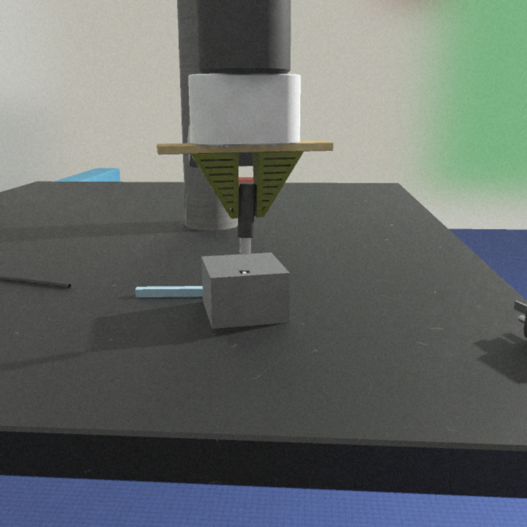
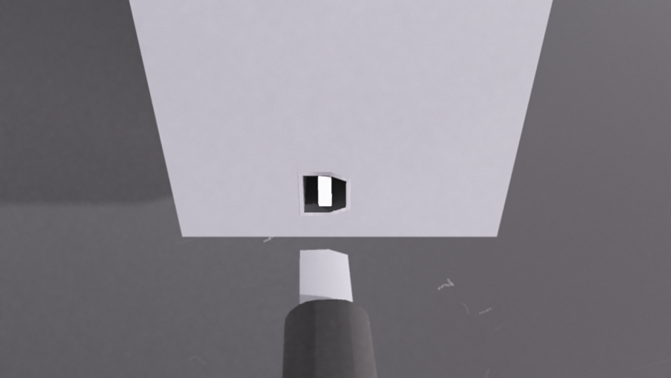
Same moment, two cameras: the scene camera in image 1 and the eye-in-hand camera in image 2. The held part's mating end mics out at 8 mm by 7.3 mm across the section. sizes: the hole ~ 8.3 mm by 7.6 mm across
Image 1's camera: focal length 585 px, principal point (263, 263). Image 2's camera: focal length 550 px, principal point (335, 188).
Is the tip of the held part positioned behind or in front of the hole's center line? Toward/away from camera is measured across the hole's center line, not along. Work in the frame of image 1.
in front

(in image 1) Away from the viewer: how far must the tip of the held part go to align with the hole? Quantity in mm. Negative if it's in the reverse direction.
+3.1

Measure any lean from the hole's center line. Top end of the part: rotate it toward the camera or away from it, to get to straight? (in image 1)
Toward

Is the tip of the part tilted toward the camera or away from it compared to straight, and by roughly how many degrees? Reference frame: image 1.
Toward the camera, 5°

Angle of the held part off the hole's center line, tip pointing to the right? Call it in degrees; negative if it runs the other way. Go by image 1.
-2

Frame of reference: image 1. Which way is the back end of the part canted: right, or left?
It's canted right.
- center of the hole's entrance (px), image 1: (244, 271)
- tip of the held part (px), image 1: (245, 253)
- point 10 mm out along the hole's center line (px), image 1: (244, 258)
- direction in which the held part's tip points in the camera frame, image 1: [-0.03, 0.98, 0.17]
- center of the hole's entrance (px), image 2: (324, 194)
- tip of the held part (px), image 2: (324, 268)
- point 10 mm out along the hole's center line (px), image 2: (323, 232)
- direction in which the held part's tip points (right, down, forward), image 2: [-0.05, -0.53, 0.85]
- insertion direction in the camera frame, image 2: [0.00, -0.60, 0.80]
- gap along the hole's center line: 15.0 mm
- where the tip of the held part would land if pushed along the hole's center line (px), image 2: (325, 208)
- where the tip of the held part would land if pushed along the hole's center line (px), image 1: (245, 273)

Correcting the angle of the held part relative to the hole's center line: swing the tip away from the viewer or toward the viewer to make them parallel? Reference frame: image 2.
toward

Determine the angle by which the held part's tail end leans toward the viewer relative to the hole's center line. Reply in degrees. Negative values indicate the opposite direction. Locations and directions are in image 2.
+5

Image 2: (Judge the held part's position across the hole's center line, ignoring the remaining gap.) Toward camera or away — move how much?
3.2 mm toward the camera.

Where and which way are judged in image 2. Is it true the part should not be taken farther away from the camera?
Yes
